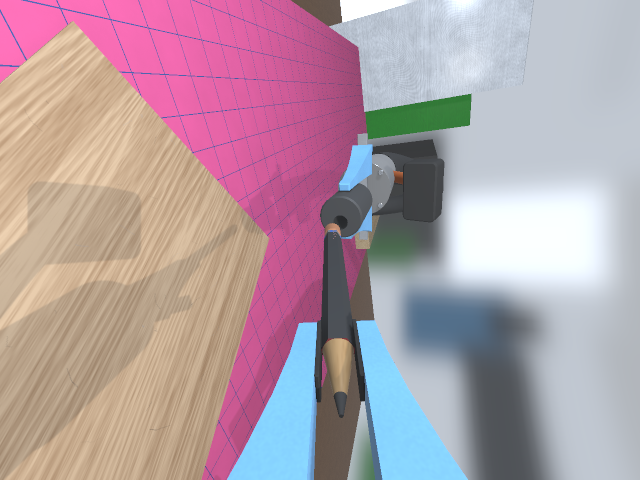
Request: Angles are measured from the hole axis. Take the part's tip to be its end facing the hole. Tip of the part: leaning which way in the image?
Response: Left
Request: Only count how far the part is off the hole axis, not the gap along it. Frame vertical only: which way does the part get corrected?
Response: Toward the bottom
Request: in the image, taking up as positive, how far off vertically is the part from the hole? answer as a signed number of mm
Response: +4.8 mm
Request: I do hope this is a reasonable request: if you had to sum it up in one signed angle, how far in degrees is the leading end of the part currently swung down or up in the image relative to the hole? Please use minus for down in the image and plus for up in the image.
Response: -2°
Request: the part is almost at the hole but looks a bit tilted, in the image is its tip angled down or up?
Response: its tip is angled down.
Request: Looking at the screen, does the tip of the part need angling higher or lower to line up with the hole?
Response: Higher
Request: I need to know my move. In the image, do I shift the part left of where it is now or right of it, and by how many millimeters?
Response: Left of it, 1.9 mm
